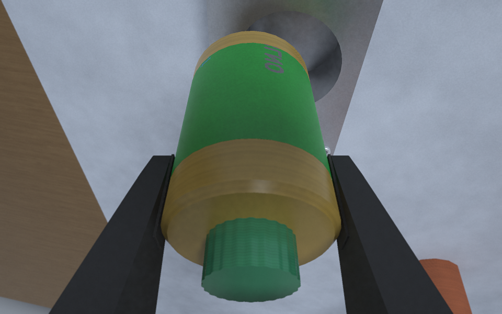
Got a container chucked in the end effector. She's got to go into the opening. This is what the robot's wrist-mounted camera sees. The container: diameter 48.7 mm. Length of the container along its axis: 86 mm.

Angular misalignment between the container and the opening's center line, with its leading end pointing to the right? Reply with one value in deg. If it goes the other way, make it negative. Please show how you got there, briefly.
Leading end at (251, 83)
50 mm back along its center line: (251, 173)
If it were straight, that would be at (223, 167)
The difference has a component of 28.4 px to the right
At about 3.11 px/mm, that's 28.4 / 3.11 = 9.1 mm
Its tail end leans asin(9.1 / 50) = 10° that way, so its leading end points to the left
Answer: -10

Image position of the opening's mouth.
(287, 65)

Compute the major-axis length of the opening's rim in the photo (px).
106 px

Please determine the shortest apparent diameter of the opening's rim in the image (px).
97 px

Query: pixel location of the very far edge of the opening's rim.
(275, 106)

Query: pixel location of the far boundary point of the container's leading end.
(242, 122)

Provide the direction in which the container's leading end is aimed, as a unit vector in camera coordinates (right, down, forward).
[0.00, -0.74, 0.67]

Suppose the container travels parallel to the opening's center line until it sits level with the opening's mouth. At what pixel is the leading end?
(258, 60)

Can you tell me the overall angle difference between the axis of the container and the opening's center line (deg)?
11°
